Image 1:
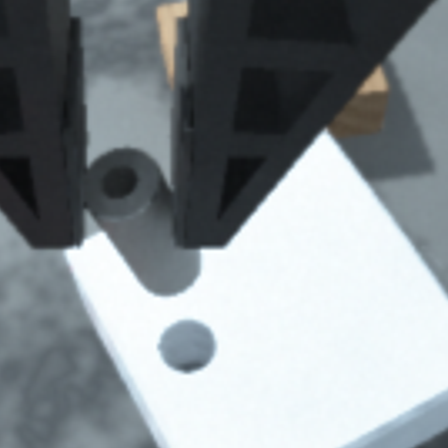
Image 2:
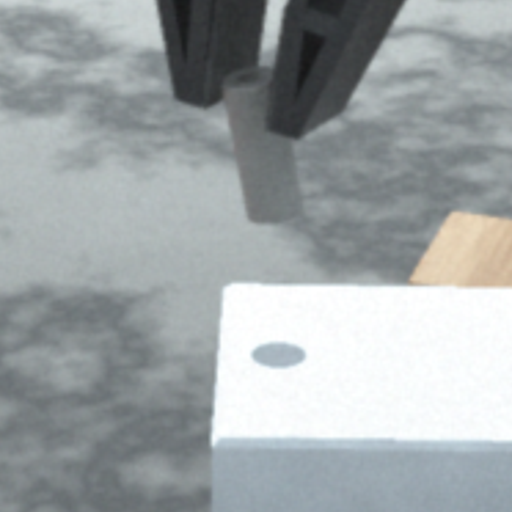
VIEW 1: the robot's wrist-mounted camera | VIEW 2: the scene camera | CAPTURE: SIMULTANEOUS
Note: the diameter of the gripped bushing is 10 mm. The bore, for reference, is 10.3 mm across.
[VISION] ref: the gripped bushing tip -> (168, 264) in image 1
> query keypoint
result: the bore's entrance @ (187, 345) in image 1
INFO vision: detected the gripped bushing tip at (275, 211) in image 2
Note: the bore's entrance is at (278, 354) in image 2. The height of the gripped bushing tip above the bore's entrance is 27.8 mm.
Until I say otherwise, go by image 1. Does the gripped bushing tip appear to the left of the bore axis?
yes

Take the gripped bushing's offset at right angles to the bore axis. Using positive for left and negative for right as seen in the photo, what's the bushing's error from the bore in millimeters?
+1.0 mm
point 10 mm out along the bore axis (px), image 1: (183, 320)

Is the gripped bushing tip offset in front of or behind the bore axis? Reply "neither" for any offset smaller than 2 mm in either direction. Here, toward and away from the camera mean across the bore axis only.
neither
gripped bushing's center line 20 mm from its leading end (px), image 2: (255, 103)
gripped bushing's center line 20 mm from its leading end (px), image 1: (130, 200)
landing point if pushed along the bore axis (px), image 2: (274, 353)
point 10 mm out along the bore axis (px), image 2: (279, 305)
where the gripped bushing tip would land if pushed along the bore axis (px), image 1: (181, 344)

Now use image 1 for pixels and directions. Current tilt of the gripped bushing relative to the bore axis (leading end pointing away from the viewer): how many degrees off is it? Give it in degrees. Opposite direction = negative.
4

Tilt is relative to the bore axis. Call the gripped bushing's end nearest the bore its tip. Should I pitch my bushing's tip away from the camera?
No.
